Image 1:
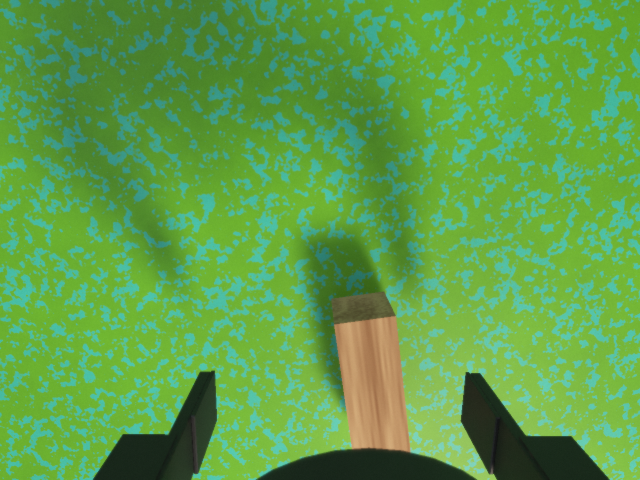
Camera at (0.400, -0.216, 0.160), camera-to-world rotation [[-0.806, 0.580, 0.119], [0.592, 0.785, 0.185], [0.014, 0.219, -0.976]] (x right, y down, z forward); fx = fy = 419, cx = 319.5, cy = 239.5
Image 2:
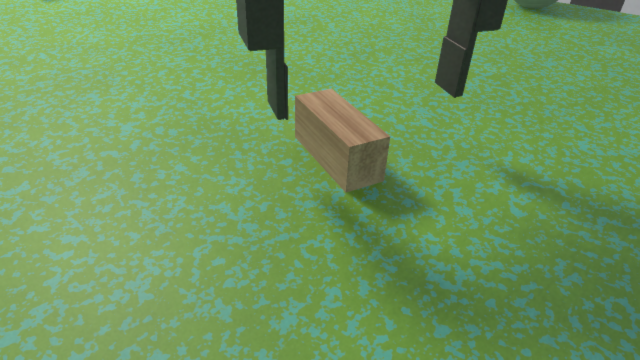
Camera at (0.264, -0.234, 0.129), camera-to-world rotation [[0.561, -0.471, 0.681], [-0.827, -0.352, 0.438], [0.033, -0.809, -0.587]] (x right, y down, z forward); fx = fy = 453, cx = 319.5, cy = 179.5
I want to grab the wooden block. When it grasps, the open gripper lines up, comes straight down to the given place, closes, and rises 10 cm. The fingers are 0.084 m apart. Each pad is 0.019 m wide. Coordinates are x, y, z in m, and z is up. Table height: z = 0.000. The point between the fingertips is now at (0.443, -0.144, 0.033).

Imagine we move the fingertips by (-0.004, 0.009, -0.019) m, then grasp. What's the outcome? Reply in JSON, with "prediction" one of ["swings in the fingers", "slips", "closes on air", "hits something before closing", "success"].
{"prediction": "success"}

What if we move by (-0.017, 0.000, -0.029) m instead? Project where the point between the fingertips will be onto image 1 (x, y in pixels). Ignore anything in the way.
(370, 331)

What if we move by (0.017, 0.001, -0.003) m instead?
(302, 417)

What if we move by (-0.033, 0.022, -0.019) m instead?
(440, 362)
